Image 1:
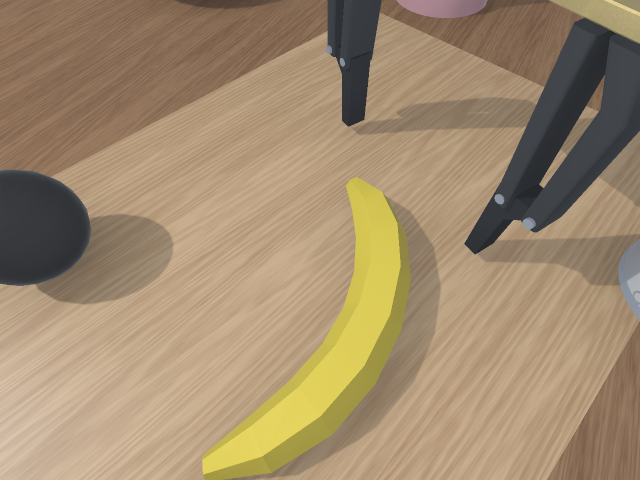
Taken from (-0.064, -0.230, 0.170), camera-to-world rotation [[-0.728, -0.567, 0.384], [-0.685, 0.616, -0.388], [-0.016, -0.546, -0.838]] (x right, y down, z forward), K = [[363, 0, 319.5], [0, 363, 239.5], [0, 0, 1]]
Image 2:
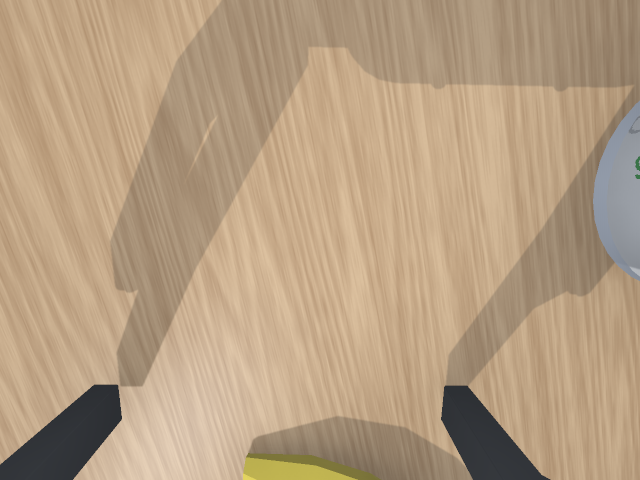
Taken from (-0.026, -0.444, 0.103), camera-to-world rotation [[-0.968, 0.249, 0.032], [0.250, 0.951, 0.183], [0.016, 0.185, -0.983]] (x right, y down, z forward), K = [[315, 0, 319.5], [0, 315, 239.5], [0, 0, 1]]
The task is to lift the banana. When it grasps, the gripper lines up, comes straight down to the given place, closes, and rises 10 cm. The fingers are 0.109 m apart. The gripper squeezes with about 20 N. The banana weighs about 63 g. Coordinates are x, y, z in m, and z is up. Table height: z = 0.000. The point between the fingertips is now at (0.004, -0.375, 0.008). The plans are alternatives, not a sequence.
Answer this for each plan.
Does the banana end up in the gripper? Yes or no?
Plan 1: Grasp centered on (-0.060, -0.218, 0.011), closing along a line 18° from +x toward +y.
No
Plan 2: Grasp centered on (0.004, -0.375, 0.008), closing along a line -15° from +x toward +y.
No
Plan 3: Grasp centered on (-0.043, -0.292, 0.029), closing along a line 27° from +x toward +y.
No
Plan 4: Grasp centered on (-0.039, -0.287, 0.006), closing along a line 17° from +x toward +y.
Yes
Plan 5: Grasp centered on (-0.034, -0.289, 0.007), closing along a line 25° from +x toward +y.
Yes
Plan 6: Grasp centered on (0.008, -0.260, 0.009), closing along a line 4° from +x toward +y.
No
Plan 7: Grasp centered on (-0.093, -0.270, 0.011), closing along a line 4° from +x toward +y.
No
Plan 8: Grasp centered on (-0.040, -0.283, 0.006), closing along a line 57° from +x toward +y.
Yes
